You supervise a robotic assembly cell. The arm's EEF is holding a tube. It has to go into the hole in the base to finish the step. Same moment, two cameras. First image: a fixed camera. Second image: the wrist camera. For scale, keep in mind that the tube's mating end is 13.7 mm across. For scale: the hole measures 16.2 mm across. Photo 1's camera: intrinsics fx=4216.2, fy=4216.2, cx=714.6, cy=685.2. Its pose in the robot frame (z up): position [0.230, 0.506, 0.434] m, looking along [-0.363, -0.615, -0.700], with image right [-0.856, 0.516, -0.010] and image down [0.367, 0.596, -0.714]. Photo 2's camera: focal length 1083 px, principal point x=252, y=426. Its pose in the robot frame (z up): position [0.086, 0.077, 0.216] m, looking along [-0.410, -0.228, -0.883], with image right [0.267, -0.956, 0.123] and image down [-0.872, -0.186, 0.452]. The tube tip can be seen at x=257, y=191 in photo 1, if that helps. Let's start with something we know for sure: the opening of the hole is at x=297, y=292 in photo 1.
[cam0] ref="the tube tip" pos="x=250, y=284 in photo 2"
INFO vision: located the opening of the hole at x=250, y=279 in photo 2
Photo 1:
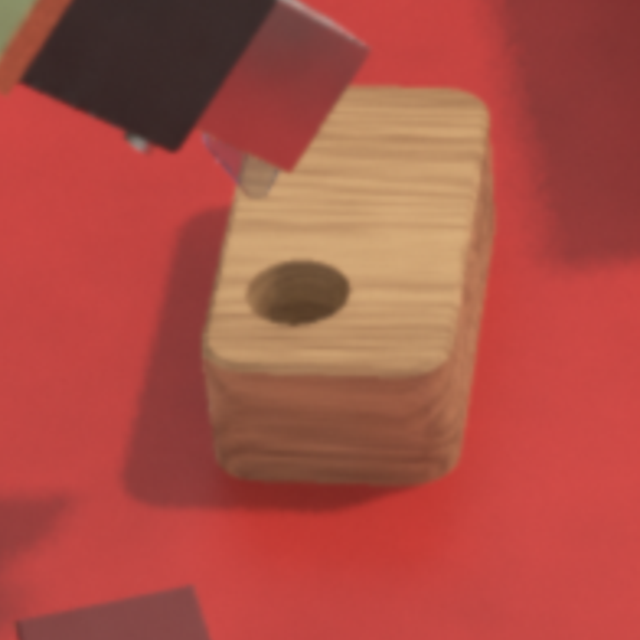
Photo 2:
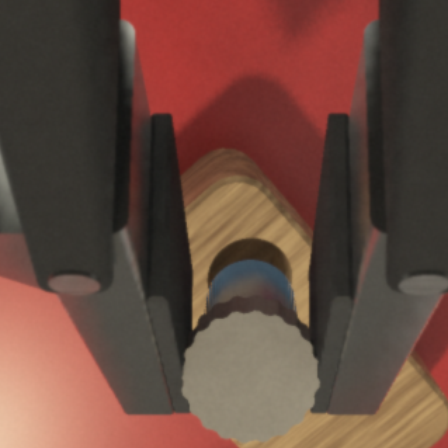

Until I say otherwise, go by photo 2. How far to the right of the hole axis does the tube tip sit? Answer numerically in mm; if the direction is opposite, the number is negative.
0

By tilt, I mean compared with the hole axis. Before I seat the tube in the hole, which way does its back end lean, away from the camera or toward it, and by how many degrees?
Toward the camera, by 8 degrees.

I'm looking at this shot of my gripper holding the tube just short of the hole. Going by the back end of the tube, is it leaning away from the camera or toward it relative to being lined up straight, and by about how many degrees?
Toward the camera, 8°

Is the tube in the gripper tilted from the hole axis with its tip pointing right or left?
Right

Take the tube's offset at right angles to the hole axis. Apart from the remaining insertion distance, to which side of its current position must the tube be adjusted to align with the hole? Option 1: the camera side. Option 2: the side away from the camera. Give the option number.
2

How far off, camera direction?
9 mm too close to the camera.

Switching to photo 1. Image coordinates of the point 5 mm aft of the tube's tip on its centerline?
x=254, y=168

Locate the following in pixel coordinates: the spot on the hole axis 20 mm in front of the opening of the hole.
x=287, y=189

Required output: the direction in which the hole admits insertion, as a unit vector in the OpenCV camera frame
[0.01, 0.71, 0.70]

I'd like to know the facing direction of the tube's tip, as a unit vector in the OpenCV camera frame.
[-0.01, 0.59, 0.80]

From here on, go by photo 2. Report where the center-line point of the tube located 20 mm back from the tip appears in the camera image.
x=250, y=317

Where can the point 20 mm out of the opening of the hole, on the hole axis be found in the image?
x=264, y=318

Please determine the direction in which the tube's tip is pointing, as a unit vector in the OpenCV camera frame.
[0.00, -0.36, 0.93]

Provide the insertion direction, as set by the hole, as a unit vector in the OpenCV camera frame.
[-0.12, -0.45, 0.88]

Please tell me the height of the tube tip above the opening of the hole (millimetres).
26

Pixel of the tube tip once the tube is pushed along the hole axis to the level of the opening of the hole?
x=233, y=237

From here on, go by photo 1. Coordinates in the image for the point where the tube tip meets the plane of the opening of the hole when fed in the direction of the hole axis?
x=271, y=325

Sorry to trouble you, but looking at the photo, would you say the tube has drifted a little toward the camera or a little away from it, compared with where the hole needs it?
toward

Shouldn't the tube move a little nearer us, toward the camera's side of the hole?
No
